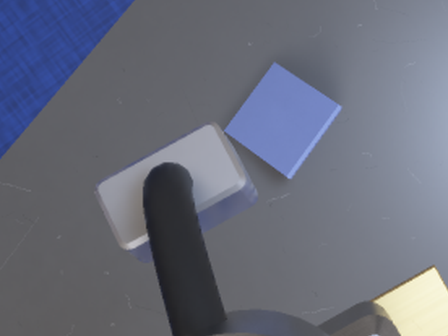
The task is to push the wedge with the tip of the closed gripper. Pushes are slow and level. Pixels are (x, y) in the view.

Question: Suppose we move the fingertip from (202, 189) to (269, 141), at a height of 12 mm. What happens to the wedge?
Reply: It slides along with almost no turn.
